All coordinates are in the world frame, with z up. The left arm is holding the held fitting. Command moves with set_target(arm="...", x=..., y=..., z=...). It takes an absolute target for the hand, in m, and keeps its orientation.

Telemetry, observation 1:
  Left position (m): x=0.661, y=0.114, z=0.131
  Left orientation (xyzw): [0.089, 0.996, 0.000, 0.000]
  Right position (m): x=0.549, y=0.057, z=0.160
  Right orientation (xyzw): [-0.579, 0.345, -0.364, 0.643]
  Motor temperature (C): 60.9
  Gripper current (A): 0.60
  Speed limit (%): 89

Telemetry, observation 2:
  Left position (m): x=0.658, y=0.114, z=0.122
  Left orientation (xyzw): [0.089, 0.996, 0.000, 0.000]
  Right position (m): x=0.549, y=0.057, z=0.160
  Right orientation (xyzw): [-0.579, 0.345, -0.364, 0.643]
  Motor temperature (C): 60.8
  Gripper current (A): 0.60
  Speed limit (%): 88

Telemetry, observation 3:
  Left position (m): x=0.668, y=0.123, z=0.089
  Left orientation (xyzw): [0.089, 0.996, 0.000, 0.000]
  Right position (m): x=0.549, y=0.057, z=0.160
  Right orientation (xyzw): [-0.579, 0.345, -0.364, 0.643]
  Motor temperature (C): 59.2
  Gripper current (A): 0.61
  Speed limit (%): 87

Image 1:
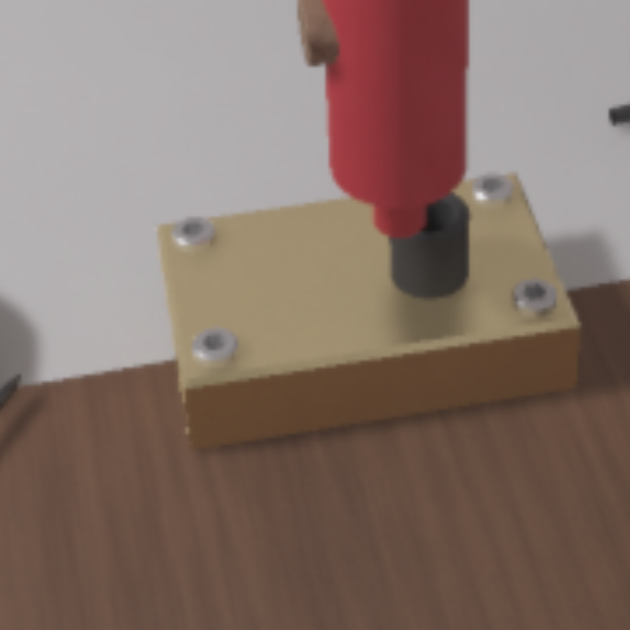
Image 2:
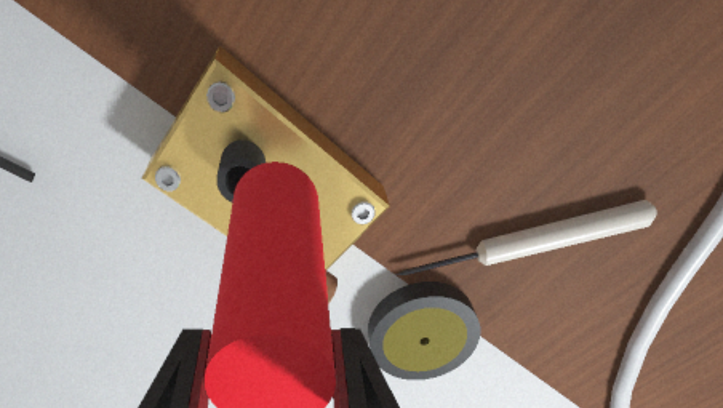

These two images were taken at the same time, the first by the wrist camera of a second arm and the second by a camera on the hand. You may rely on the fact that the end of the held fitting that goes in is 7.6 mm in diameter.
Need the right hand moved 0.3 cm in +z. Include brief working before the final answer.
Now at x=0.549, y=0.057, z=0.160
Move by x=0.000, y=0.000, z=0.003
x: 0.549 + 0.000 = 0.549
y: 0.057 + 0.000 = 0.057
z: 0.160 + 0.003 = 0.163
=> set_target(arm="right", x=0.549, y=0.057, z=0.163)
